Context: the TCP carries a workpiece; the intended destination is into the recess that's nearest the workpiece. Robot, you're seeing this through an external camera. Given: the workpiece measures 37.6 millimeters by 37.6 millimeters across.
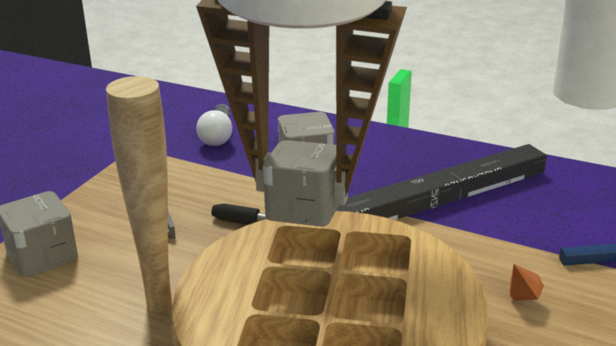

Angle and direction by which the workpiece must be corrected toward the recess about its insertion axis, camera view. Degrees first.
6° counterclockwise
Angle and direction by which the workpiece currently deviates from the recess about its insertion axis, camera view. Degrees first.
6° clockwise
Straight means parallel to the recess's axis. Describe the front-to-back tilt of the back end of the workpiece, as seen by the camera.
Leaning away from the camera
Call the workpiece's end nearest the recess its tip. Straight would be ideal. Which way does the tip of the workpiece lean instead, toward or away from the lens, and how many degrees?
Toward the lens, 5°
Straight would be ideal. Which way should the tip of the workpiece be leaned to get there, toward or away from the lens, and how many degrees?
Away from the lens, 5°
